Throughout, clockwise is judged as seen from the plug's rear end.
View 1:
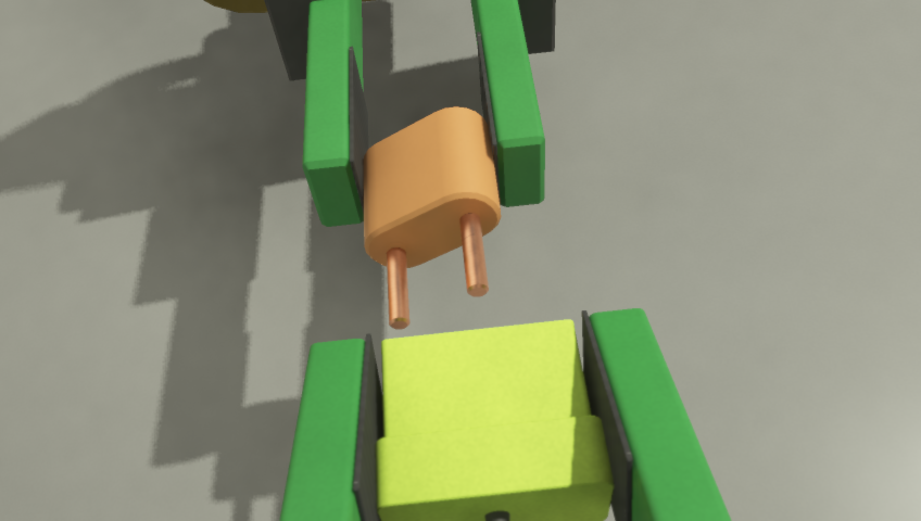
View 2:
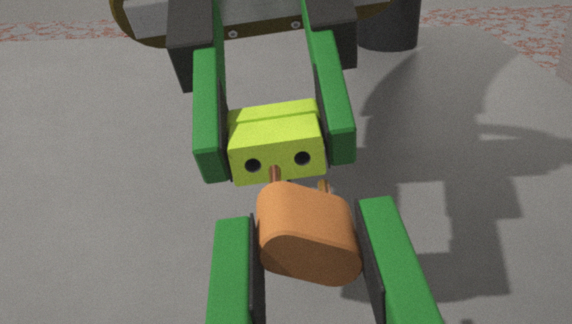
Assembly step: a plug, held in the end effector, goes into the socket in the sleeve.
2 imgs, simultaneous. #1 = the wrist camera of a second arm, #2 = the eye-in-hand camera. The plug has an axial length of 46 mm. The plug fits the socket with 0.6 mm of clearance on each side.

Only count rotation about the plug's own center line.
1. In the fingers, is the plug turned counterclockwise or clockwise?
clockwise
